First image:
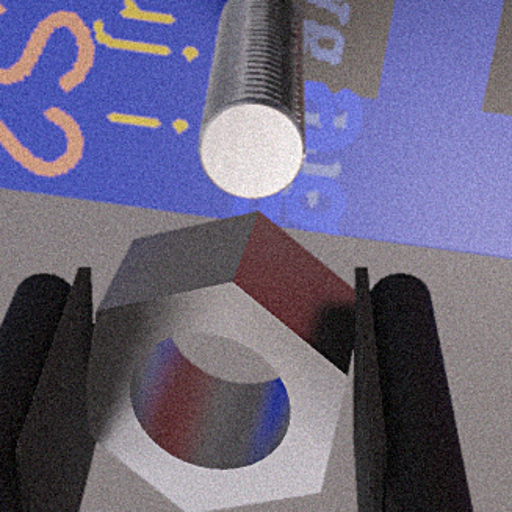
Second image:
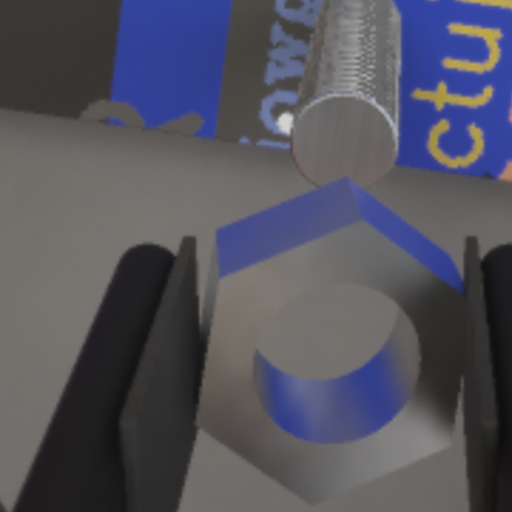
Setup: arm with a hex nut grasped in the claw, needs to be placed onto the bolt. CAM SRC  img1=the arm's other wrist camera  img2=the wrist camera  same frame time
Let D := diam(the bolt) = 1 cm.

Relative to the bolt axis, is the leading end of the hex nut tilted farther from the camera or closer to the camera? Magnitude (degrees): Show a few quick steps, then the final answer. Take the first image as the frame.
Leading end at (238,320)
10 mm back along its center line: (203,418)
If it were straight, that would be at (231,408)
The difference has a component of 14.5 px farther from the camera
At about 14.21 px/mm, that's 14.5 / 14.21 = 1.0 mm
Its tail end leans asin(1.0 / 10) = 6° that way, so its leading end points closer to the camera
Answer: Closer, 6°
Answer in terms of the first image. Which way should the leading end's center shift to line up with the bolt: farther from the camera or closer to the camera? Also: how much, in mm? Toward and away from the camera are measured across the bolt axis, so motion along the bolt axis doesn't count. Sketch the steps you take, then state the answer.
The first image: leading end at (238,320), bolt at (251,151)
The second image: leading end at (322,306), bolt at (343,144)
Let g be the gap along the axis, d the offset away from the first image's camera, and s the offset to the right in the first image
s ≈ 0.0 mm
In the first image it looks 11.6 mm out along the axis: 0.41 g + 0.91 d = 11.6
In the second image it looks 10.9 mm out along the axis: 0.38 g - 0.92 d + 0.04 s = 10.9
Solving: g = 28.5 mm, d = -0.1 mm
Answer: Farther, 0.1 mm
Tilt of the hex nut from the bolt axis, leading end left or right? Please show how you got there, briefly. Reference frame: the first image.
Leading end at (238,320)
10 mm back along its center line: (203,418)
If it were straight, that would be at (231,408)
The difference has a component of 26.2 px left
At about 16.28 px/mm, that's 26.2 / 16.28 = 1.6 mm
Its tail end leans asin(1.6 / 10) = 9° that way, so its leading end points right
Answer: Right
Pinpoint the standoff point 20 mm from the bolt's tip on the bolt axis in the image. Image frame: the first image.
(242,260)
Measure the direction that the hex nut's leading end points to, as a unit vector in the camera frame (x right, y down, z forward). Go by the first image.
[0.17, -0.33, 0.93]
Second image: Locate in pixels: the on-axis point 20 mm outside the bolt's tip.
(330,248)
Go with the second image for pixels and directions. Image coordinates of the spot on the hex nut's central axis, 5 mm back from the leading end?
(331,339)
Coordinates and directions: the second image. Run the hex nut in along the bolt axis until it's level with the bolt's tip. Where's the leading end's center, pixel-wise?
(343,144)
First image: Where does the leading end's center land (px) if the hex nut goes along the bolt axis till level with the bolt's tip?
(252,151)
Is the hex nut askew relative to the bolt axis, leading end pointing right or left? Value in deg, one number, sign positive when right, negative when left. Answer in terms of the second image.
-9
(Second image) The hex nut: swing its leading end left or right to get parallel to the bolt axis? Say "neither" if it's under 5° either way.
Right
